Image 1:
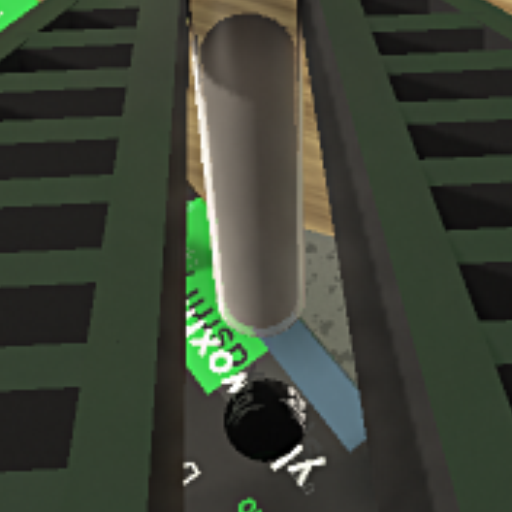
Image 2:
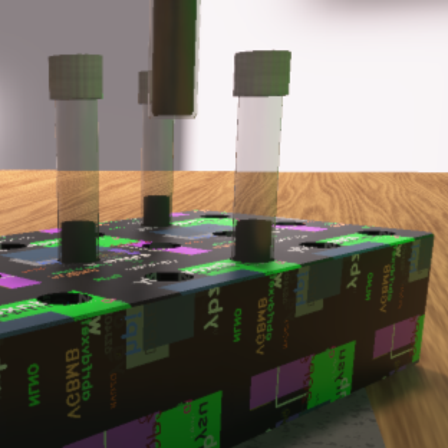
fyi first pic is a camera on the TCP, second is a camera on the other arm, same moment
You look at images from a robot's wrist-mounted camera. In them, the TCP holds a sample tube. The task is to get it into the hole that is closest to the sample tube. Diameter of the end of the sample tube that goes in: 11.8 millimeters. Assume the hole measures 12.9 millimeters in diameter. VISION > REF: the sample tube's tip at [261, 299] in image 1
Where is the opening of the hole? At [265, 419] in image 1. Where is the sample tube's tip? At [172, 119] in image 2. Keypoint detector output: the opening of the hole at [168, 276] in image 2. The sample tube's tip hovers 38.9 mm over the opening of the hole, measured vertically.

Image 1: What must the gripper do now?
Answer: It's lined up and straight, so push it straight in.
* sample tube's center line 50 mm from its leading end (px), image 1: [249, 79]
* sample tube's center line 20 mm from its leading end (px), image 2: [174, 30]
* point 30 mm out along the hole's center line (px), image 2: [171, 156]
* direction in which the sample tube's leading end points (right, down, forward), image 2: [0.01, 0.96, 0.29]
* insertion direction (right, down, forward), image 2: [0.02, 0.96, 0.29]
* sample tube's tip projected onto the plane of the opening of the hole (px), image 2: [169, 276]
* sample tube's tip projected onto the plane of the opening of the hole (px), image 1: [267, 419]

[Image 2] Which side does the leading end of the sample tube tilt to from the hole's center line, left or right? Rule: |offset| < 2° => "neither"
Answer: neither

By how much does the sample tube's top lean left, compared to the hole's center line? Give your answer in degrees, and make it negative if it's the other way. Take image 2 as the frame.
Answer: 0
